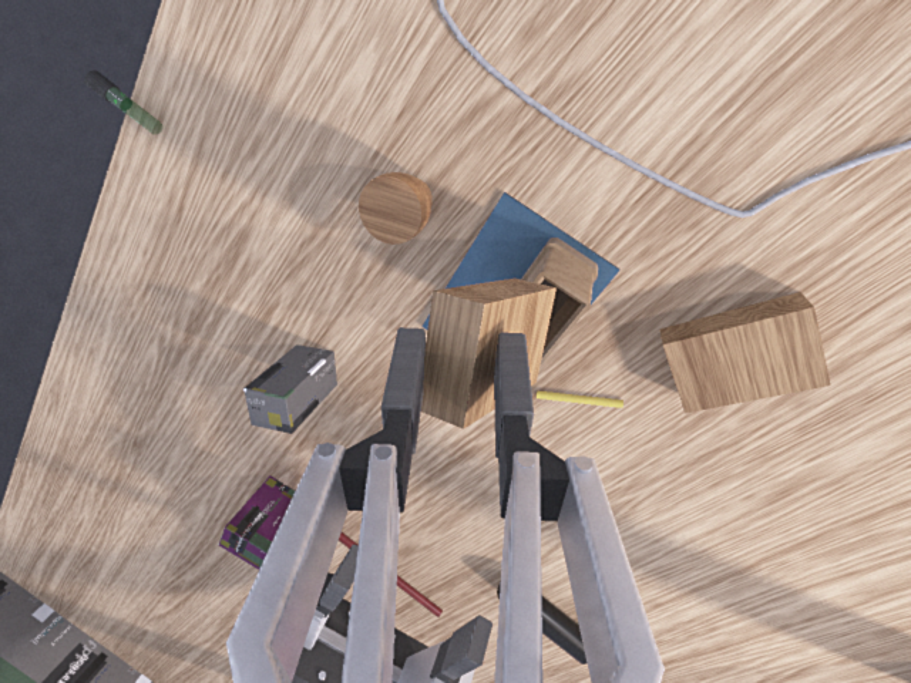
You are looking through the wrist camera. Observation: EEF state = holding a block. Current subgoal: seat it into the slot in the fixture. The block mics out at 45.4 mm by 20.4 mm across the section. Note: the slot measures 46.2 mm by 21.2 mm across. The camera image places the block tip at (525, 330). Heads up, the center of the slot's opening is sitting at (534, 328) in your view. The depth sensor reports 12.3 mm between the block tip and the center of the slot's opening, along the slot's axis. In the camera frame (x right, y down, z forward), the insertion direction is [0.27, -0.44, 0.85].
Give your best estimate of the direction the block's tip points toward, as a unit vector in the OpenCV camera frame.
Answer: [0.51, -0.17, 0.84]
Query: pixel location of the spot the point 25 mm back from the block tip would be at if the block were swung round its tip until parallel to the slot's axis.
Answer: (516, 355)
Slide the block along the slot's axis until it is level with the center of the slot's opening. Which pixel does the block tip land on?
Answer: (529, 319)
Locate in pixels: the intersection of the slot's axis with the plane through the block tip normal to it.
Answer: (531, 339)
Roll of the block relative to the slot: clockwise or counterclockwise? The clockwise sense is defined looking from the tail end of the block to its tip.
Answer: Counterclockwise
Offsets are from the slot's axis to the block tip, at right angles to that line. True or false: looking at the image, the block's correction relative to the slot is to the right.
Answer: True
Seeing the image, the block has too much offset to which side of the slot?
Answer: The left
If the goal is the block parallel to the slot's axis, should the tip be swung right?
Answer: No
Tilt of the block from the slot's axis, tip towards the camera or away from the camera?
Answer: Away
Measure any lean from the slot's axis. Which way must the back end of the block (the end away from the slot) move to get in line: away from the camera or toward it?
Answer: Away from the camera
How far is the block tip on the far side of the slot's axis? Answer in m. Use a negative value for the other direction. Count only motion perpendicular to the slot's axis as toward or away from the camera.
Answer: -0.003
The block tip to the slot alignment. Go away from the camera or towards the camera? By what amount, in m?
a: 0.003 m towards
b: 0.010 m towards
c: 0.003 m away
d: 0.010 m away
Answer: c
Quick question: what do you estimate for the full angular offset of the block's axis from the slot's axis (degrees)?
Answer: 20.9
